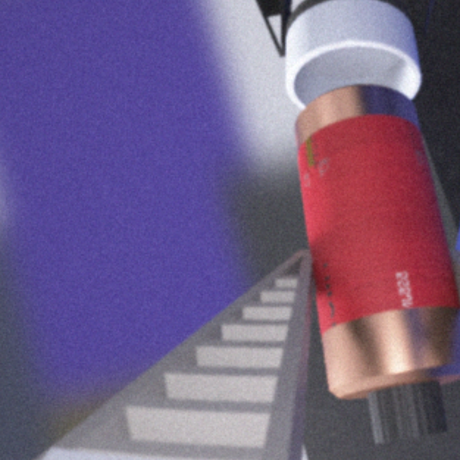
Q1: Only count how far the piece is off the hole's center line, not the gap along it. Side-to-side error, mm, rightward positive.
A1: -0.7 mm
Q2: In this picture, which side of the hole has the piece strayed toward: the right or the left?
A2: It has strayed toward the left.
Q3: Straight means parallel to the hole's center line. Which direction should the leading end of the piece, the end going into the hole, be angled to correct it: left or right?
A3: right
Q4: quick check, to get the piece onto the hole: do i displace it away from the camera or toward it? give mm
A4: away from the camera, 3.8 mm
